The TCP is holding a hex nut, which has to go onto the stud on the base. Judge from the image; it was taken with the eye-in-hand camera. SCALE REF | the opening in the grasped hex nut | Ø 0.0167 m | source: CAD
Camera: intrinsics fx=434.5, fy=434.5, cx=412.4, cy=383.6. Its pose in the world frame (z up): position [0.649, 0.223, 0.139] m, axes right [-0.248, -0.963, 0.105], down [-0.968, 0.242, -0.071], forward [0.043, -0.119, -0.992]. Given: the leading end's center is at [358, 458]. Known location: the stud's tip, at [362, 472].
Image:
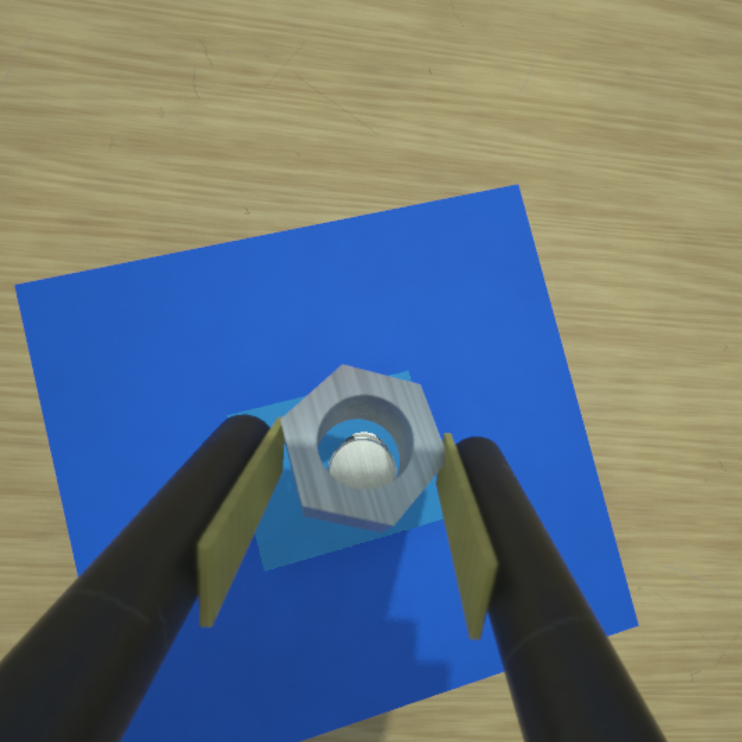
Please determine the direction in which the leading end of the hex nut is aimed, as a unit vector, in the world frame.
[-0.29, 0.19, -0.94]
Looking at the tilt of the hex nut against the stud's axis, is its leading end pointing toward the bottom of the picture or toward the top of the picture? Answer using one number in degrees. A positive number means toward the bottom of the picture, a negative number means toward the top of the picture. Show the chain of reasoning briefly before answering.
Leading end at [358, 458]
10 mm back along its center line: [364, 445]
If it were straight, that would be at [357, 464]
The difference has a component of 18.7 px toward the top of the picture
At about 5.68 px/mm, that's 18.7 / 5.68 = 3.3 mm
Its tail end leans asin(3.3 / 10) = 19° that way, so its leading end points toward the bottom of the picture
Answer: 19
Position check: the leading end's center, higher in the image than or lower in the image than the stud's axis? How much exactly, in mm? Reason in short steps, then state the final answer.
Leading end at [358, 458], stud at [362, 472]
Gap along the axis ≈ 12.8 mm
Pushed straight on, it lands at [359, 453]
Its miss has a component of 19.0 px toward the top of the picture
Scale that way ≈ 4.43 px/mm
Offset = 19.0 / 4.43 = 4.3 mm
Answer: Higher, 4.3 mm
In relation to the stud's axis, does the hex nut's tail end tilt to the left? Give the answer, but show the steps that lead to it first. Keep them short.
Leading end at [358, 458]
10 mm back along its center line: [364, 445]
If it were straight, that would be at [357, 464]
The difference has a component of 6.6 px to the right
At about 5.67 px/mm, that's 6.6 / 5.67 = 1.2 mm
Its tail end leans asin(1.2 / 10) = 7° that way, so its leading end points to the left
Answer: No
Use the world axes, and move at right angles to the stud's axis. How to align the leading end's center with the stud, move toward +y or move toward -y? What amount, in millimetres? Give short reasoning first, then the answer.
Move to the right ≈ 0.6 mm, along [-0.25, -0.97, 0.00]
Move toward the bottom of the picture ≈ 4.3 mm, along [-0.97, 0.25, 0.00]
y: 0.6 × -0.97 + 4.3 × 0.25 = 0.5 mm
Answer: +y, 0.5 mm
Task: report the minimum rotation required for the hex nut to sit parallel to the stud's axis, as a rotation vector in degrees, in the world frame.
[-11, -17, 0]
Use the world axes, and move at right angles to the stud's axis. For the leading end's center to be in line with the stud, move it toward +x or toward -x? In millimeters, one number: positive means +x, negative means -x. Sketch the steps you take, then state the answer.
Move to the right ≈ 0.6 mm, along [-0.25, -0.97, 0.00]
Move toward the bottom of the picture ≈ 4.3 mm, along [-0.97, 0.25, 0.00]
x: 0.6 × -0.25 + 4.3 × -0.97 = -4.3 mm
Answer: -4.3
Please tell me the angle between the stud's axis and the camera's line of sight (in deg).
7°
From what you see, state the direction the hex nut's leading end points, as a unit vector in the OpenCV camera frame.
[-0.21, 0.39, 0.89]
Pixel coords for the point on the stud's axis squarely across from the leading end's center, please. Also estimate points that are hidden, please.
[361, 480]
